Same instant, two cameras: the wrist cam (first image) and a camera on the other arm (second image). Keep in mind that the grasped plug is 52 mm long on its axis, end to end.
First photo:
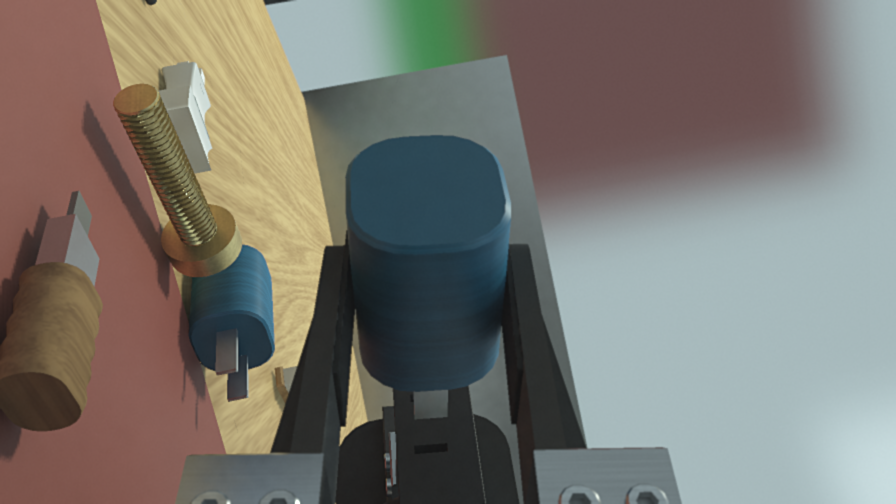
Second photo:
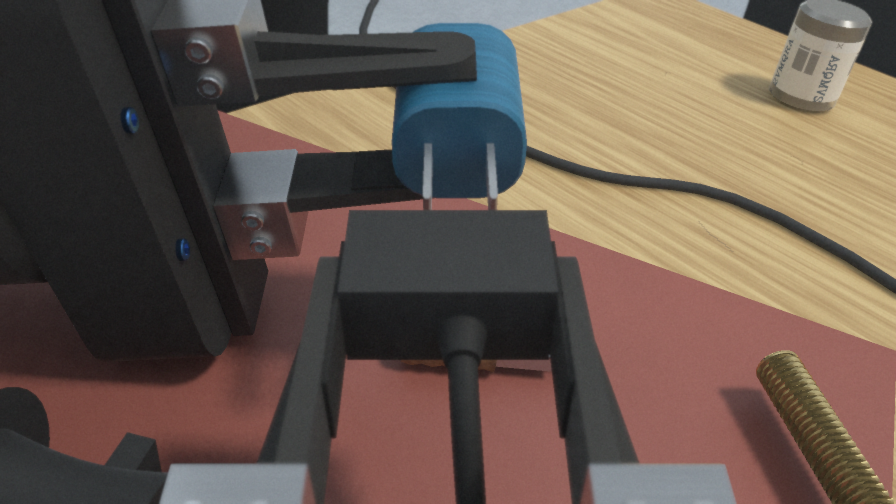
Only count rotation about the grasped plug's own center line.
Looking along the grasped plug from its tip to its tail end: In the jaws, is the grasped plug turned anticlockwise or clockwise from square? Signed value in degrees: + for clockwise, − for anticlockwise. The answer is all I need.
4.2

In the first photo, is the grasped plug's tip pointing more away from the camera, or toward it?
Away

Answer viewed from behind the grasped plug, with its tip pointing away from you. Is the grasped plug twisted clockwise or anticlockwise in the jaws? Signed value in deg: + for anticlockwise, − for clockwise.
4.2

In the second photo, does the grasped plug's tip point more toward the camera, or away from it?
Toward
